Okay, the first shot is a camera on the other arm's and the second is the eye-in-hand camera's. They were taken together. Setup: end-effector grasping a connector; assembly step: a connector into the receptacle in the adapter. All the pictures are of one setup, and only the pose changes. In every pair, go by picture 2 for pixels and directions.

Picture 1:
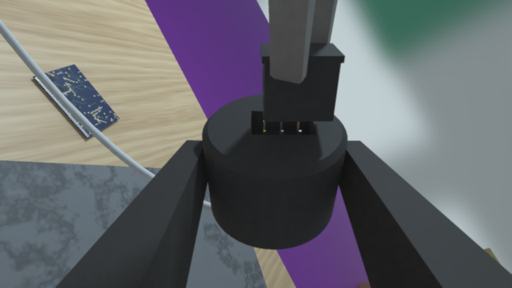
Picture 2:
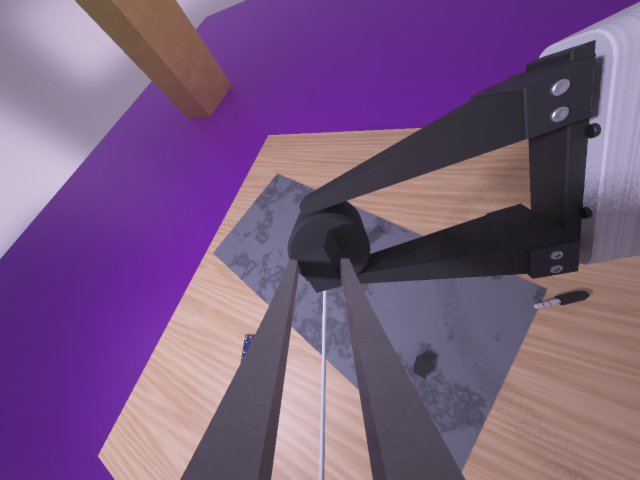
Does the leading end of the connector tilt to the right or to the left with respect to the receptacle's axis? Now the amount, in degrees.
Right, 5.6°
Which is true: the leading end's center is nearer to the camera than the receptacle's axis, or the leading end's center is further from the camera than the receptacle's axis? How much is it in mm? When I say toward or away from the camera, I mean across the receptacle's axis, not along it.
Nearer, 4.7 mm
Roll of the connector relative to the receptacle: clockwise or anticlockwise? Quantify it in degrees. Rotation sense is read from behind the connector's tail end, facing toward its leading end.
Anticlockwise, 1.3°
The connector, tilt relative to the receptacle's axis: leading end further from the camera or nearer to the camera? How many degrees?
Nearer, 2.9°
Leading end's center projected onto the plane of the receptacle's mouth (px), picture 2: [325, 244]

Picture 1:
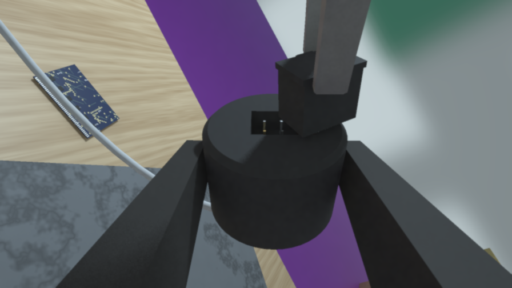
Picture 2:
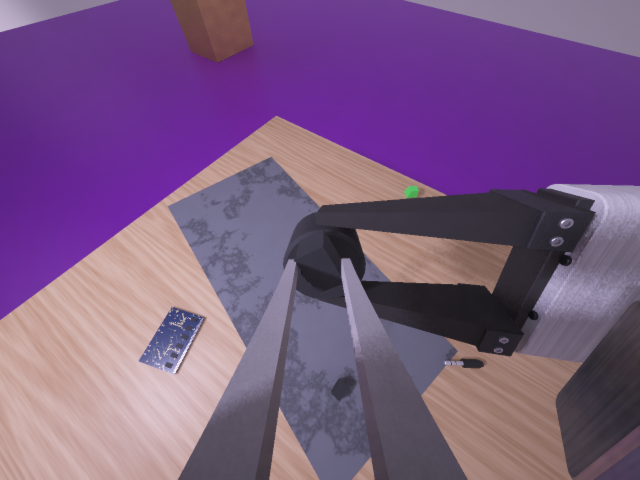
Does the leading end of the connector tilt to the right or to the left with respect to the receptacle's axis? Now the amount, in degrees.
Left, 1.0°
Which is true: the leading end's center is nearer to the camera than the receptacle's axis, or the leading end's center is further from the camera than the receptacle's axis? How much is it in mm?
Nearer, 11.5 mm
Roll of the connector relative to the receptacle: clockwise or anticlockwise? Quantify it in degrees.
Anticlockwise, 27.9°
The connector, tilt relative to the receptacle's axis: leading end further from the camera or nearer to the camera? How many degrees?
Nearer, 3.2°
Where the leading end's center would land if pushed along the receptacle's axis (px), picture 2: [320, 247]
